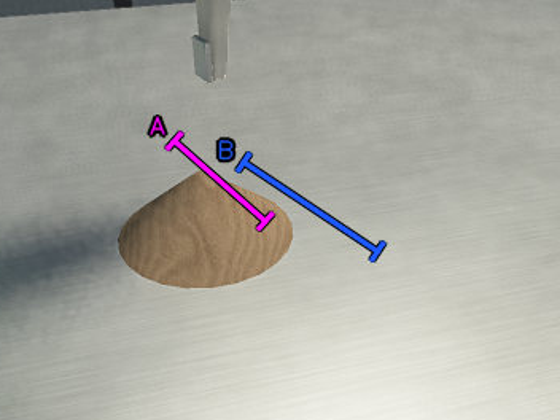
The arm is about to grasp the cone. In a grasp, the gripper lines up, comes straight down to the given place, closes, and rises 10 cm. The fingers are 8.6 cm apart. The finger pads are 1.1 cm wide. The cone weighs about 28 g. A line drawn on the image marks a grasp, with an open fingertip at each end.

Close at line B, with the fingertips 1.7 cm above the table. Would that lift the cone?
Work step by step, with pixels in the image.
Open fingertips: [243, 162] and [377, 251]
Way in: clear.
Between the pads: nothing. They close 0.7 cm short of it.
Answer: No.
